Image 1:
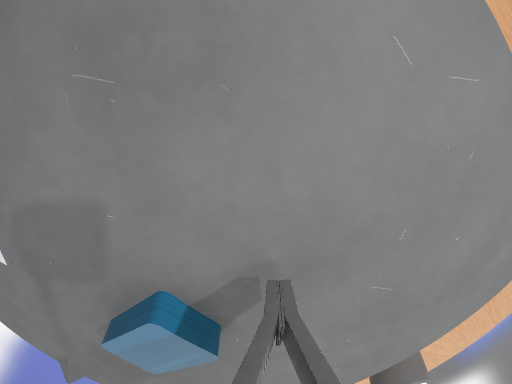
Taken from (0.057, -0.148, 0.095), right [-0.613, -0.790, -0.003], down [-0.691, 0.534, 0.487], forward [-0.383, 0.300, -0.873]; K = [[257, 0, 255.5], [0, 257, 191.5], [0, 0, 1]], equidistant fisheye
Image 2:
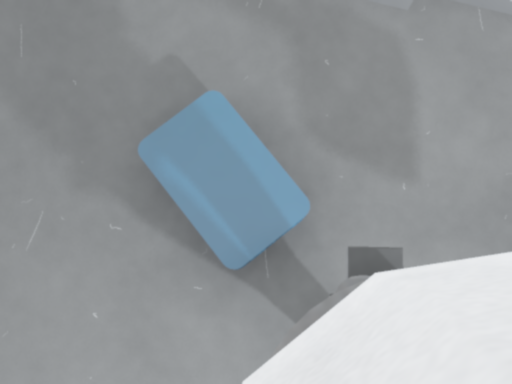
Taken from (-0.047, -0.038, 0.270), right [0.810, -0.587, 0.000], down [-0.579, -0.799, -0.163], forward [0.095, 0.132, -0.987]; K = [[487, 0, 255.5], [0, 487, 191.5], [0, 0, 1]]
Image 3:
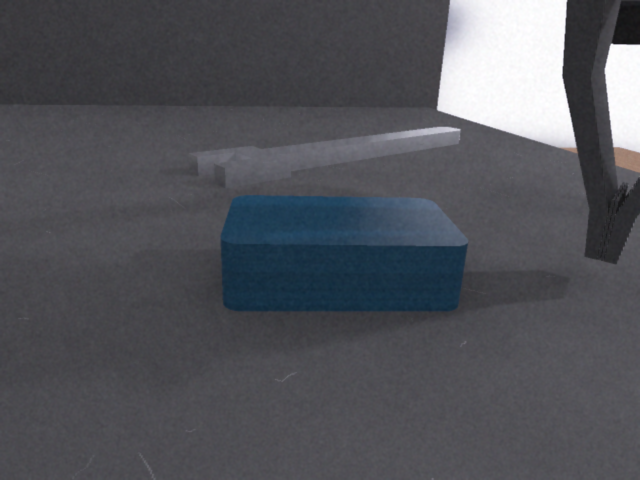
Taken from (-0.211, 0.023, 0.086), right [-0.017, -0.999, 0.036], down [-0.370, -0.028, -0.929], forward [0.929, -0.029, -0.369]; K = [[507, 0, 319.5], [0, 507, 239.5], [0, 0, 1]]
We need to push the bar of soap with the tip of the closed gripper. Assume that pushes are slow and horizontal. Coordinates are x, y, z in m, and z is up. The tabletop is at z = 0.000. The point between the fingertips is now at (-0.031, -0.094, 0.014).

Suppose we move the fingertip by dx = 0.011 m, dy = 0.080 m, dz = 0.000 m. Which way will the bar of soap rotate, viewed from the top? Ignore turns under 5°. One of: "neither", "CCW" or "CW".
CCW
